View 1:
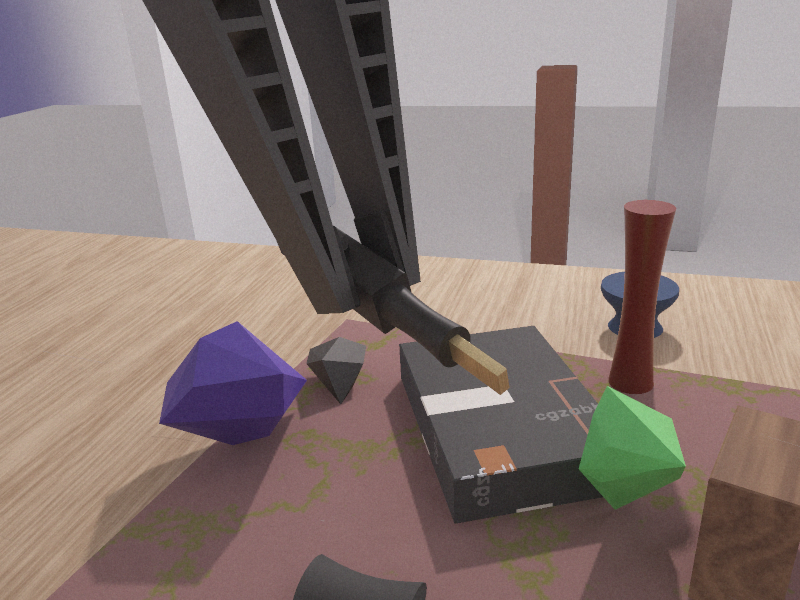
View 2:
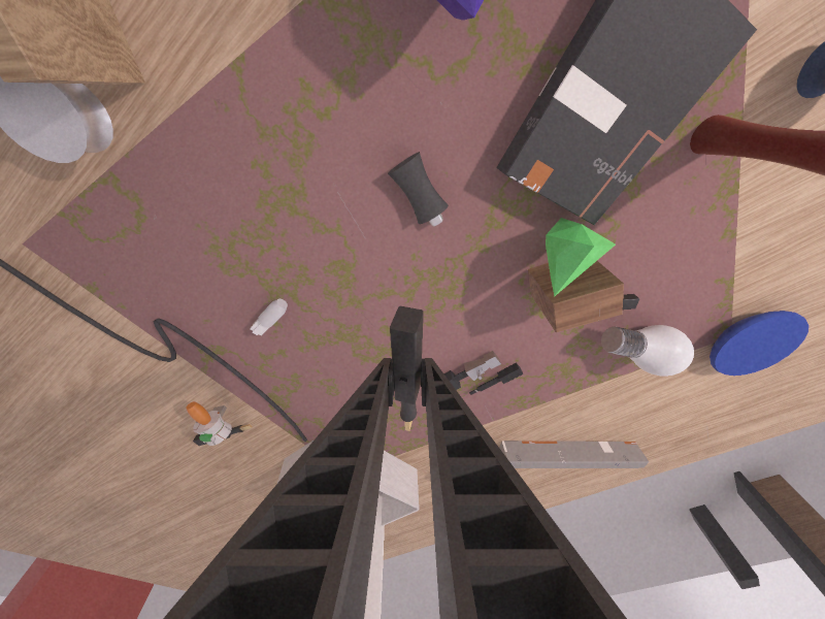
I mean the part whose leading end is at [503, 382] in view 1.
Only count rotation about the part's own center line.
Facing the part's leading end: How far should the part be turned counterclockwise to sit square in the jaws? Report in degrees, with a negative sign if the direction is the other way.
-15

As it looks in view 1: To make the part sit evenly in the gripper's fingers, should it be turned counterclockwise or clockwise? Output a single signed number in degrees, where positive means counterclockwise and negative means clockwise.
-15
